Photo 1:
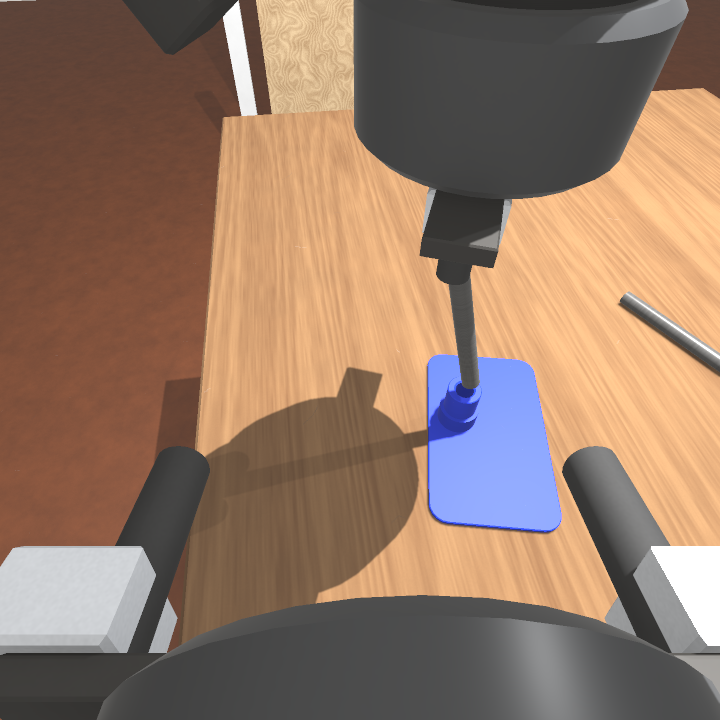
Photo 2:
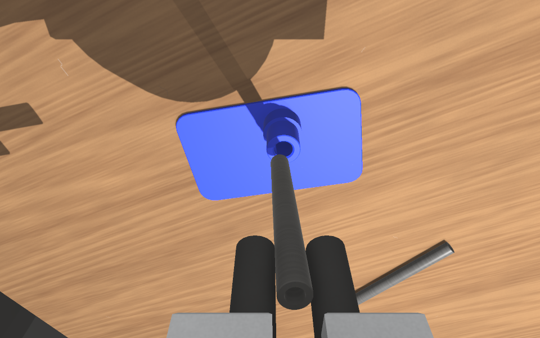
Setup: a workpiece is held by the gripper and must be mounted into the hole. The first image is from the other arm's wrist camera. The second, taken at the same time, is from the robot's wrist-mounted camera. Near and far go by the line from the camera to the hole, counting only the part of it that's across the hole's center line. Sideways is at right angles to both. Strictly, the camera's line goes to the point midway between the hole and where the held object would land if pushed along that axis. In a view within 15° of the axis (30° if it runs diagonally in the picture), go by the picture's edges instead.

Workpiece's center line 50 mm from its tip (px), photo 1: [462, 311]
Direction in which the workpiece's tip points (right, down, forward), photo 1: [0.24, 0.67, 0.70]
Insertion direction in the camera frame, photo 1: [0.00, 0.63, 0.78]
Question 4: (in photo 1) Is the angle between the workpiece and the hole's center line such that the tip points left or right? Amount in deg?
Right, 15 deg
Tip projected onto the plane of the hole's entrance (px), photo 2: [279, 152]
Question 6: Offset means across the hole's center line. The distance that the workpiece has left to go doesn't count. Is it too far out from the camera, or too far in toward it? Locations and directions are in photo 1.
Too far in toward the camera, 2 mm.
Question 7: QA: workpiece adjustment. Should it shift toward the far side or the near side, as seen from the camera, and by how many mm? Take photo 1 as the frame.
Far side, 2 mm
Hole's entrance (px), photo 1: [465, 389]
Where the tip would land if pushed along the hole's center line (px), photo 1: [467, 393]
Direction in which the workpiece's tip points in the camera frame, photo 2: [-0.01, -0.36, 0.93]
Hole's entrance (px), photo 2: [283, 150]
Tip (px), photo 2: [279, 163]
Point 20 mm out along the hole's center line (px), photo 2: [284, 172]
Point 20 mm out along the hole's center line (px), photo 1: [472, 366]
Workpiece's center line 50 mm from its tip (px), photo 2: [284, 207]
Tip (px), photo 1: [470, 382]
